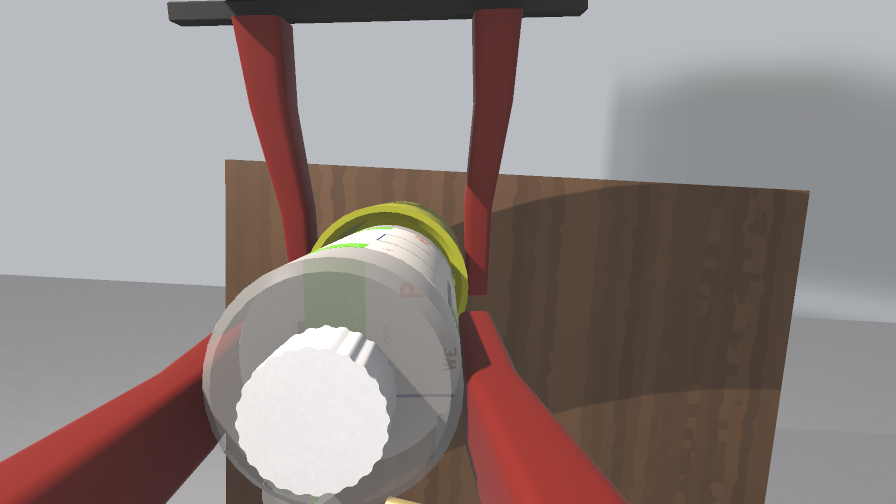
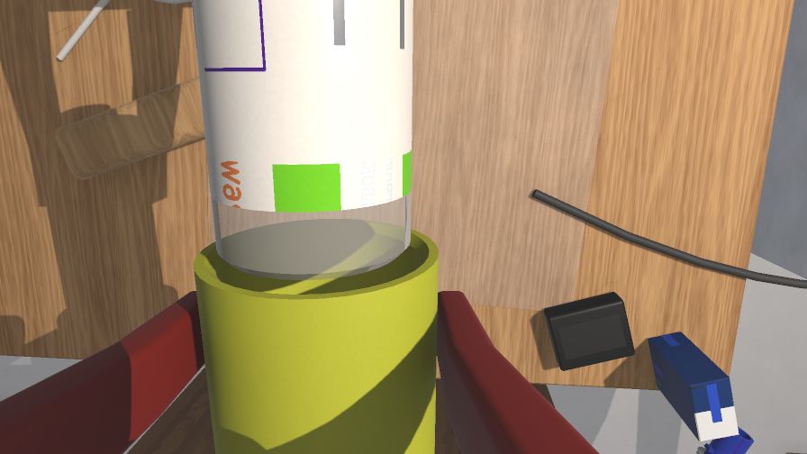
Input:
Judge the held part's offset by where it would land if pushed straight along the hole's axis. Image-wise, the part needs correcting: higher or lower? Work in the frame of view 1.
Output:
Higher
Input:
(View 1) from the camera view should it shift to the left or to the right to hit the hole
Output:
to the left
